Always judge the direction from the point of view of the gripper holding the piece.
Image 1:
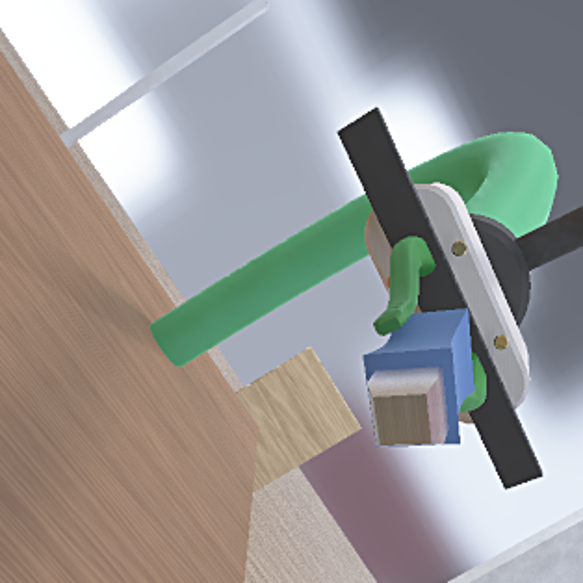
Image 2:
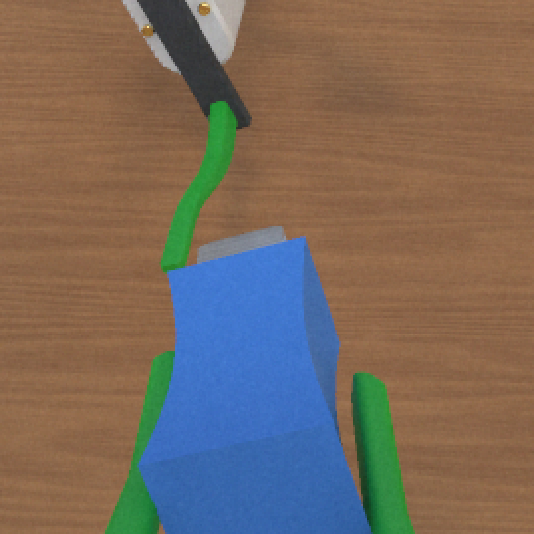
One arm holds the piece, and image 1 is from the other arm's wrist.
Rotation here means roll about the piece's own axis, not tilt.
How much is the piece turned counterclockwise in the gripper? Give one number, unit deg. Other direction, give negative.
19.9

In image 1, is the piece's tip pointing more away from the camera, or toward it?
toward

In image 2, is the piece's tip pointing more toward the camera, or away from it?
away
